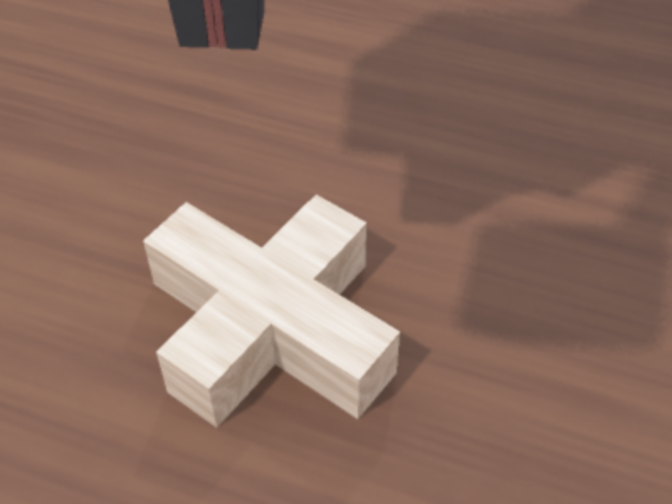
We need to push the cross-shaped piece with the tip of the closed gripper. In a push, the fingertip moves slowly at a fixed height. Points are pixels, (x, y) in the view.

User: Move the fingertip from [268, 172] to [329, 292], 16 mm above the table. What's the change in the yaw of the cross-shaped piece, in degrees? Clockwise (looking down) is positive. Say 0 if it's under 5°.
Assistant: 43
